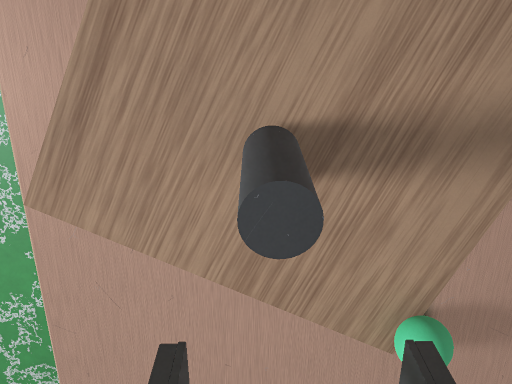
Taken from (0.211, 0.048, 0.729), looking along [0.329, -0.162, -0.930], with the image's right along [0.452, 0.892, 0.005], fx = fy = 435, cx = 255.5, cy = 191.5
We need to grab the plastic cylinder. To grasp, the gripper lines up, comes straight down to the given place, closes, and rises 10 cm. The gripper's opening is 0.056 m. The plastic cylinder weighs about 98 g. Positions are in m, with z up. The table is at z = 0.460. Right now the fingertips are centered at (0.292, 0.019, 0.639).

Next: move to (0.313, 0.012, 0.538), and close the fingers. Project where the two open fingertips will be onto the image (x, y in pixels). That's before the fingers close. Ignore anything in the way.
(225, 250) and (336, 249)

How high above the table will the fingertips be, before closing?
0.078 m

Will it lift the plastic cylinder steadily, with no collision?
No.
